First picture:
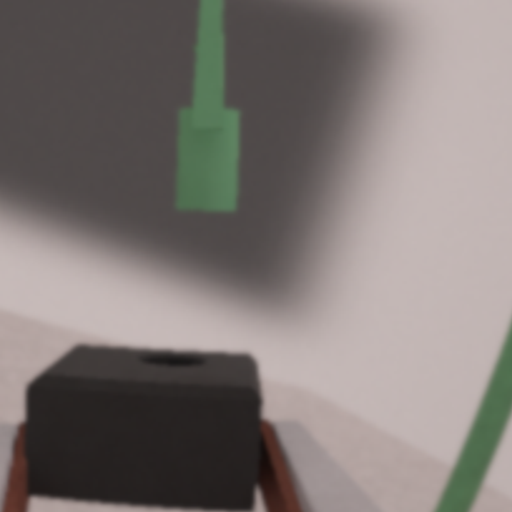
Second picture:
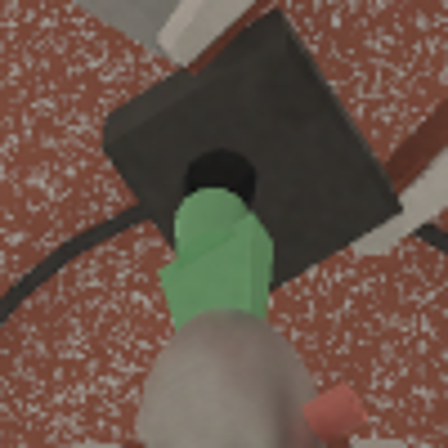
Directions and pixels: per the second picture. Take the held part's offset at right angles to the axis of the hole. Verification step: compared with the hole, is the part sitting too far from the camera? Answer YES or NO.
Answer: NO
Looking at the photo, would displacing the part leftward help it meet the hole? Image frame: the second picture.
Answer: No
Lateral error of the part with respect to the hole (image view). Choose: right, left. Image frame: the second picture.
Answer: Left
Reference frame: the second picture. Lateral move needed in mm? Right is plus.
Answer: 1 mm
